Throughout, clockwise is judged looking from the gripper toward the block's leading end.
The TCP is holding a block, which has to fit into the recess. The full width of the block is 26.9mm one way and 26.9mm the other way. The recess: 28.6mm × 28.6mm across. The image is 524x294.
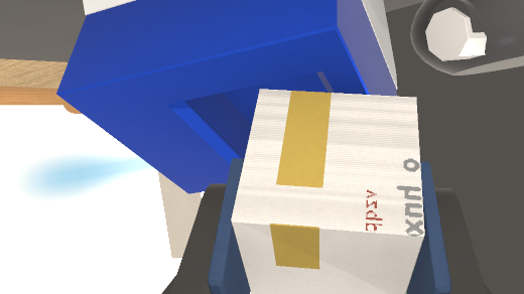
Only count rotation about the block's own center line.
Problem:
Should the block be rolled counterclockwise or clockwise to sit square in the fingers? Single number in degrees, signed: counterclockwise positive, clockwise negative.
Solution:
0
